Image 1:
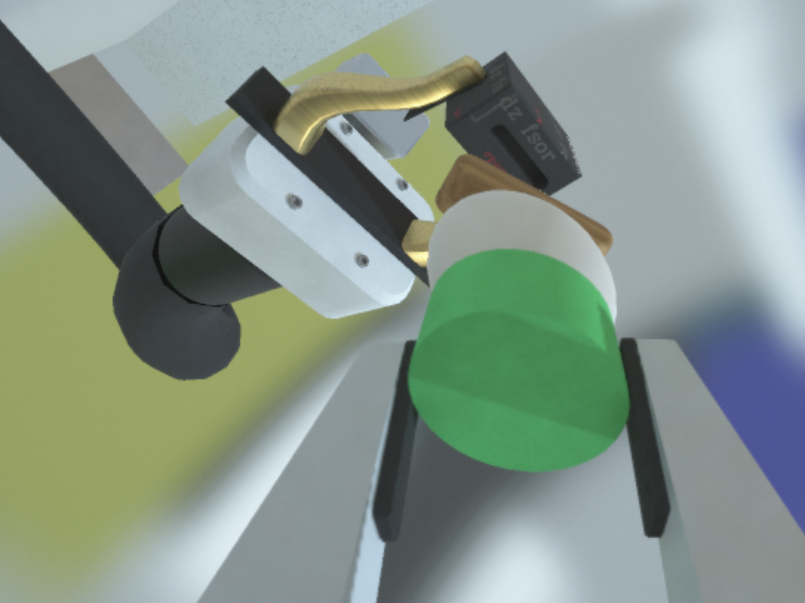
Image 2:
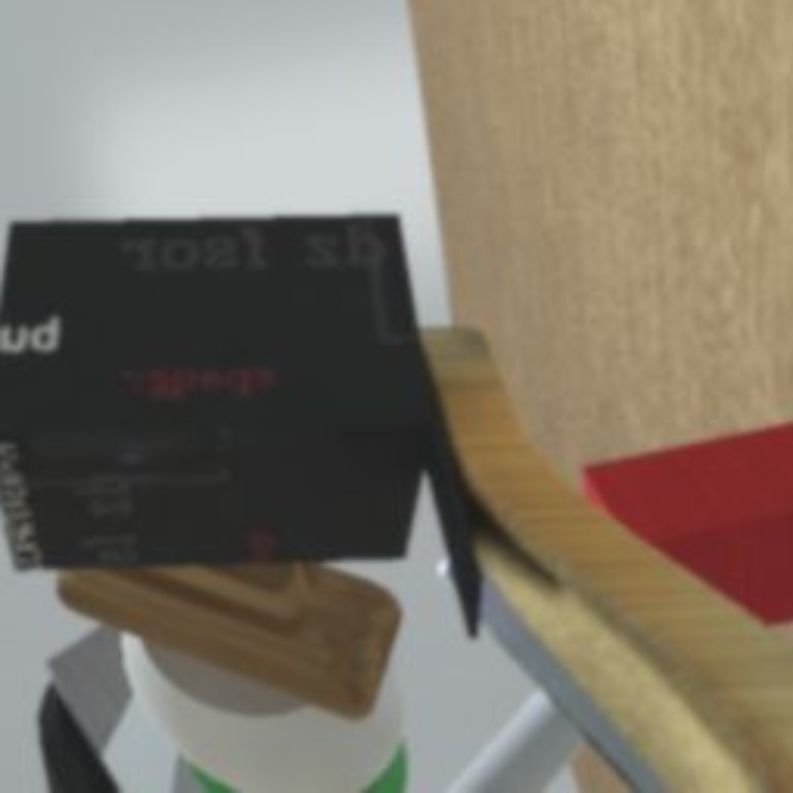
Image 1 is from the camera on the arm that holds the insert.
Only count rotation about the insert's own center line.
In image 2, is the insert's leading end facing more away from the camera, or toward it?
Toward
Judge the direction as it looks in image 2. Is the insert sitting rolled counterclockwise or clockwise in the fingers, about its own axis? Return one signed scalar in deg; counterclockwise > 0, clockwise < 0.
+30
